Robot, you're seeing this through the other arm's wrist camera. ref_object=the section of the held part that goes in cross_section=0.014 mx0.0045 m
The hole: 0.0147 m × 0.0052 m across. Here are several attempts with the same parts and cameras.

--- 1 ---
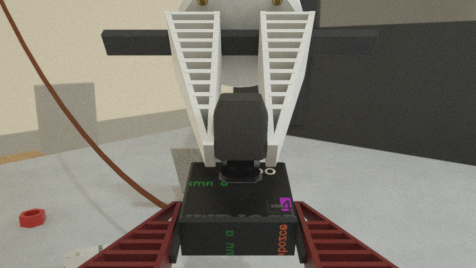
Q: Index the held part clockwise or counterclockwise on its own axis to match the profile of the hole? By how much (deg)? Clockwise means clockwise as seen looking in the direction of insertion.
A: 0.0°
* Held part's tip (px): (240, 174)
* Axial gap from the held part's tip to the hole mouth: 1.4 mm

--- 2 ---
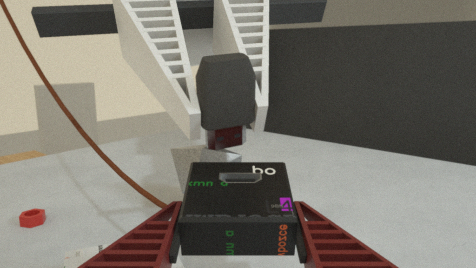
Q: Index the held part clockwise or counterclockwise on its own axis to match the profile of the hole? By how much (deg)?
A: 21.3° clockwise
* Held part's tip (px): (226, 145)
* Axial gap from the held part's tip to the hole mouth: 15.0 mm

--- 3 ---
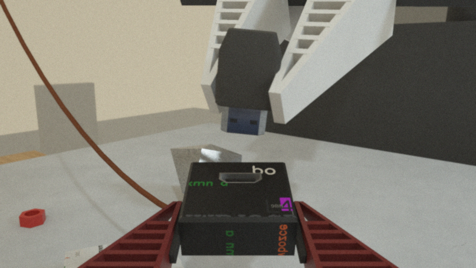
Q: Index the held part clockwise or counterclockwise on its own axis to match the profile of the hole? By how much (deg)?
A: 2.9° counterclockwise
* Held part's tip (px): (242, 131)
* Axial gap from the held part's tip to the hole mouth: 24.2 mm

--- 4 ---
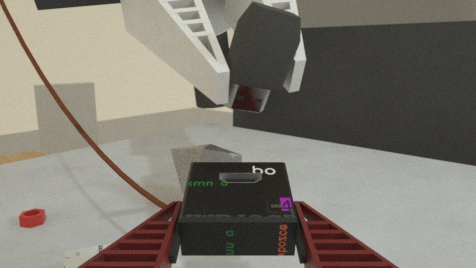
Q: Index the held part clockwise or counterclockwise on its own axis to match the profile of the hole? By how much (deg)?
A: 18.4° clockwise
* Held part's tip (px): (242, 107)
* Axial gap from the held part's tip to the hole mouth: 31.0 mm
